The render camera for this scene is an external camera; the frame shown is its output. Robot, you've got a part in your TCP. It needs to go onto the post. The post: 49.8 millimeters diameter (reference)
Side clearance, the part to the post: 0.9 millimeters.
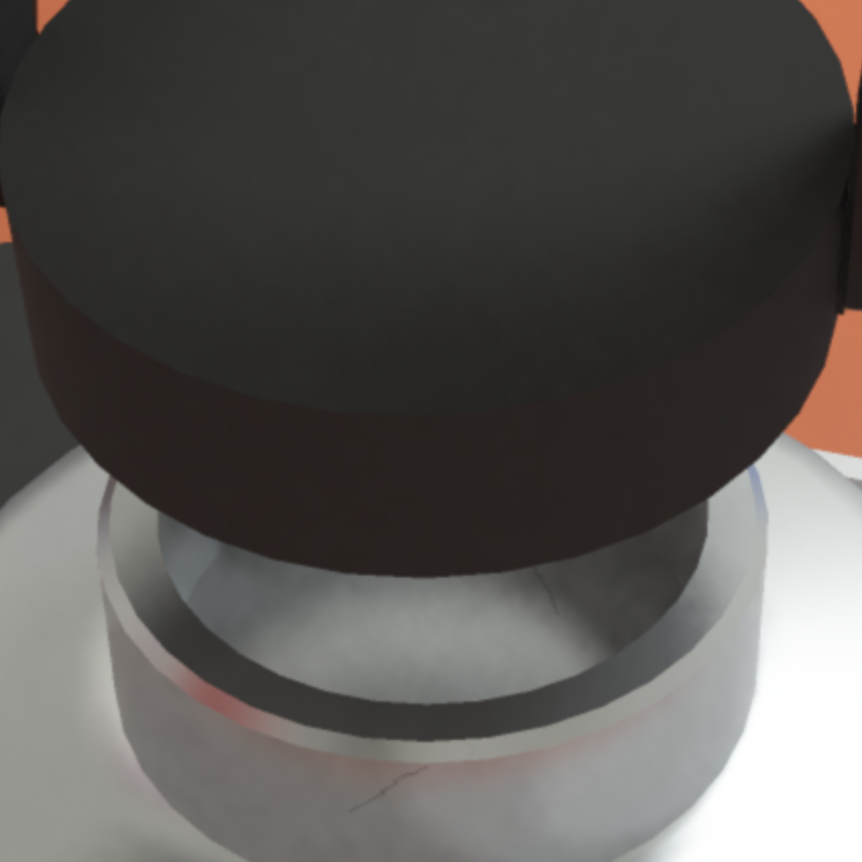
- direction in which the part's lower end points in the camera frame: [0.00, 0.71, 0.70]
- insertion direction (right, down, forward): [-0.01, 0.77, 0.64]
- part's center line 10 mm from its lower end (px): (430, 167)
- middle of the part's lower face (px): (435, 276)
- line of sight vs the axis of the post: 48 deg
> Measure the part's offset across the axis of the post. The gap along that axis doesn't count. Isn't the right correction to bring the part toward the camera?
Yes
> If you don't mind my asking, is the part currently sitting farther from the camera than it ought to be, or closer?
farther
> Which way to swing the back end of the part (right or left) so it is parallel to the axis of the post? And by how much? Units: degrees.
right, 1 deg
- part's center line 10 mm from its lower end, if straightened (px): (432, 159)
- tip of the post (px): (433, 502)
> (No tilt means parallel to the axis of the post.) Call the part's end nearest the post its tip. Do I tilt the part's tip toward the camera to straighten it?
Yes.
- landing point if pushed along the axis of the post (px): (439, 485)
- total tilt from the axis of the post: 5 deg
